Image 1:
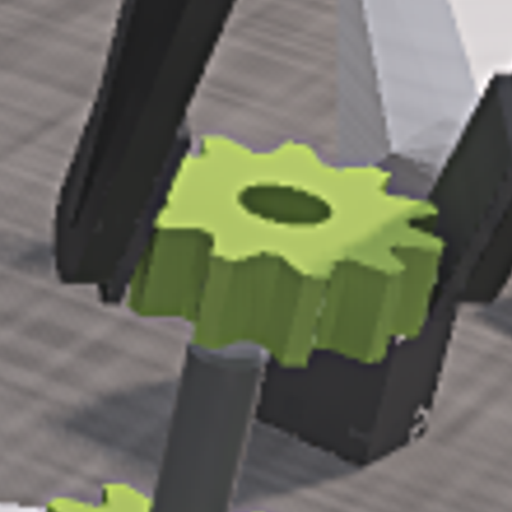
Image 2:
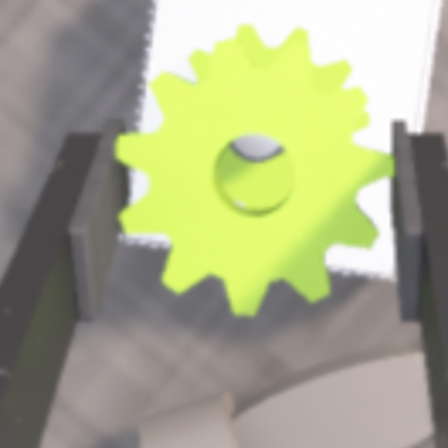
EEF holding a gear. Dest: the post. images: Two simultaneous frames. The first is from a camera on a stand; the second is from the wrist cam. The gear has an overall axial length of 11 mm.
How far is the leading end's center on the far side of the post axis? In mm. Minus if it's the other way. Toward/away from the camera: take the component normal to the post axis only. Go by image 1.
-4.7

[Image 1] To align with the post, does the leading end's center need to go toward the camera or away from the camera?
away

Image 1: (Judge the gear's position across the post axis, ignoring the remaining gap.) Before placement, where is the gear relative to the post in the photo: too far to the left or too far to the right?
It's too far to the right.

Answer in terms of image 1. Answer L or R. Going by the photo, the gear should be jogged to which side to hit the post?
L

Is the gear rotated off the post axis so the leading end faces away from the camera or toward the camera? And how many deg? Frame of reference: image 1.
0°
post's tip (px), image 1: [229, 344]
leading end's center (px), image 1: [263, 292]
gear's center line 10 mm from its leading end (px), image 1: [281, 215]
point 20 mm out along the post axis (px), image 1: [265, 193]
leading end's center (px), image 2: [258, 170]
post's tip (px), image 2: [257, 131]
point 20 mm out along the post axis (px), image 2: [249, 135]
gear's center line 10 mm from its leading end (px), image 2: [254, 175]
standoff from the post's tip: 9.7 mm
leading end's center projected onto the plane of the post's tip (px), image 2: [261, 166]
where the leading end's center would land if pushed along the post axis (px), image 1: [245, 365]
